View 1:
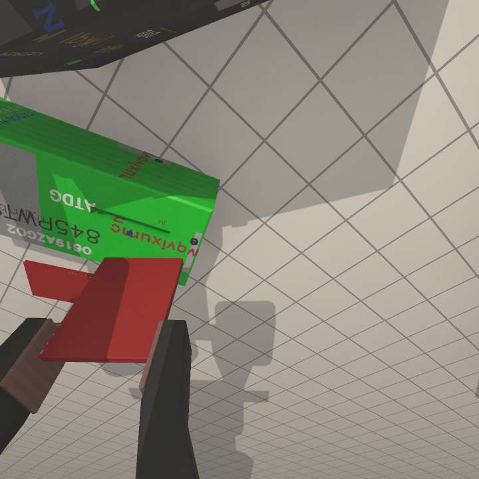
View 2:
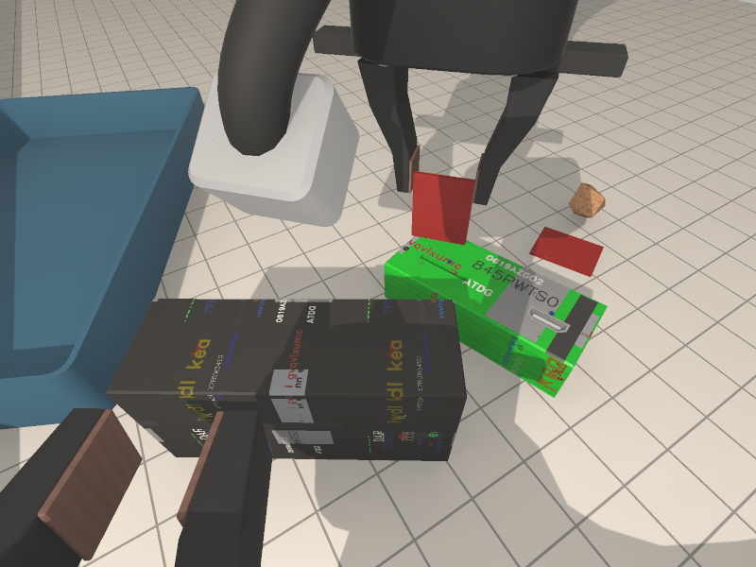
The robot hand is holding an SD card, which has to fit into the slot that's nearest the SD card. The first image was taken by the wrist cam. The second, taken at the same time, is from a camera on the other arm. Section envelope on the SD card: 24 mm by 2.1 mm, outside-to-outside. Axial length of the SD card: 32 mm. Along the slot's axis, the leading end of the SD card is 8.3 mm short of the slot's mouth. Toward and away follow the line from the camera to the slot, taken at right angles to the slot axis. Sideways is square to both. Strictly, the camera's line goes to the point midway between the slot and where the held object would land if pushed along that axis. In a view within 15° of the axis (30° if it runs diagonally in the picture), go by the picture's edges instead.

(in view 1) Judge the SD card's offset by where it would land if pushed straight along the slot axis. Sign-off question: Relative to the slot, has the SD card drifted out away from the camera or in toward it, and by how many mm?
Out away from the camera, 4 mm
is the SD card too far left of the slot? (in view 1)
no
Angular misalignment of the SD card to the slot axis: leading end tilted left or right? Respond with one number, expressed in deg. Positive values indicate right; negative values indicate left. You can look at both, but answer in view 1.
-1
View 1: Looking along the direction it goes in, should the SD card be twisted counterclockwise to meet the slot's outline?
No.
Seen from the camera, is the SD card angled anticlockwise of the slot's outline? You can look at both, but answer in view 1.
Yes
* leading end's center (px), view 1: [144, 259]
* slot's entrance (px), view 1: [131, 222]
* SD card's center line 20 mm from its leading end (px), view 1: [119, 313]
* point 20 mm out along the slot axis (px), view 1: [102, 264]
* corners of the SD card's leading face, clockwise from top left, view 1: [105, 256], [182, 257], [183, 263], [107, 262]
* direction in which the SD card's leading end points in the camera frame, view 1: [0.01, -0.59, 0.81]
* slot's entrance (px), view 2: [444, 267]
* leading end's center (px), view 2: [438, 239]
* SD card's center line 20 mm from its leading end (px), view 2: [441, 202]
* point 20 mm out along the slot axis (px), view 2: [449, 233]
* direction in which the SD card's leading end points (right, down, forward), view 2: [0.03, 0.68, 0.74]
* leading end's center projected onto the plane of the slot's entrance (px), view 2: [436, 252]
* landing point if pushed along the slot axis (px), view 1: [152, 243]
